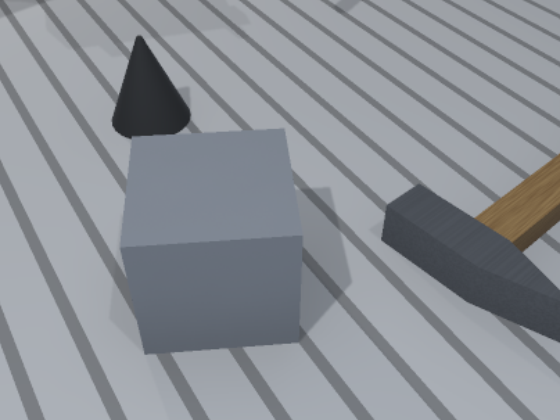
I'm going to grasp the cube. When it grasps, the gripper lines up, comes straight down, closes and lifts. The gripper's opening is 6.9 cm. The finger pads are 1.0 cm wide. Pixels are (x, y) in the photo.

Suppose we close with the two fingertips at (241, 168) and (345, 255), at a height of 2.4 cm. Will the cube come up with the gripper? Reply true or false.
false
